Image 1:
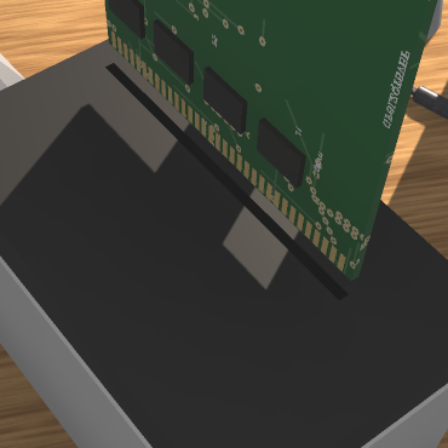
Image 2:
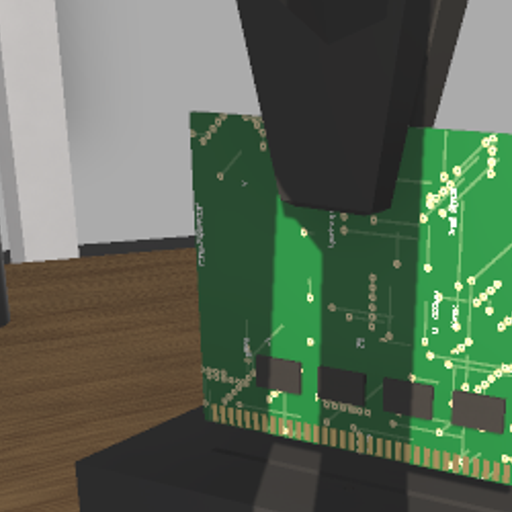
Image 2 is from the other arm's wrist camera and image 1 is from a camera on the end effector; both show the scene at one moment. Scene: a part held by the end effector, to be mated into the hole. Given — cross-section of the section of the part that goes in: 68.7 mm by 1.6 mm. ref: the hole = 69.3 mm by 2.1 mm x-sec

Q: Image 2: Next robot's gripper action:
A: Shift the part 1 mm right and 1 mm towards the camera. Then guide it straight in.
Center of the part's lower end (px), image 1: (222, 150)
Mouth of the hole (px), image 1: (216, 170)
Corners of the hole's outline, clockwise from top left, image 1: (107, 69), (116, 65), (345, 290), (335, 297)
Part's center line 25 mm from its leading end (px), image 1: (227, 29)
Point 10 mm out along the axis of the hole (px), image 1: (217, 130)
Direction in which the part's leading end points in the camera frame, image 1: [-0.01, 0.50, 0.86]
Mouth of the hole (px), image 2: (358, 481)
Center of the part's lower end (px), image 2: (351, 450)
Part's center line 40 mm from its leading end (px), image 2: (353, 242)
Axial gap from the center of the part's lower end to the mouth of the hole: 6 mm
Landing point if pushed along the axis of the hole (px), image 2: (351, 480)
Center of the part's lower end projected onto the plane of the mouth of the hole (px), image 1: (221, 175)
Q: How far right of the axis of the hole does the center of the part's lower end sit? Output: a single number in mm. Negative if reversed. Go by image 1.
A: +1
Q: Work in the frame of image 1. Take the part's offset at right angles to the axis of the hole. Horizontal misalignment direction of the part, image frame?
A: right
